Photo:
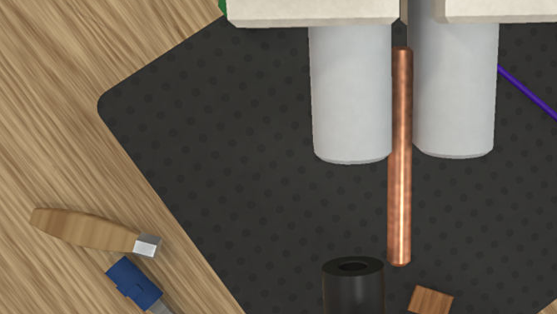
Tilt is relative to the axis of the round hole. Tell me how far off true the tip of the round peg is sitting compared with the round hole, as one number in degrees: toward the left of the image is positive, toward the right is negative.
2°

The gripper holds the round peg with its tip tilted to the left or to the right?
The tip is tilted to the left.

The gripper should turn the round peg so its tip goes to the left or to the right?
So the tip goes to the right.

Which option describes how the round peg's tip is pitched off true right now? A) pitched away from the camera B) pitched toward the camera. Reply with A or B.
A

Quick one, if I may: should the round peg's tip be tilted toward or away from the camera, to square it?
Toward

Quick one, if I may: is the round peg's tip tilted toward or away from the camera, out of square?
Away

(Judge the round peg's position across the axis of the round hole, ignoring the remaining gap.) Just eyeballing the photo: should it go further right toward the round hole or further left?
It should go further left.
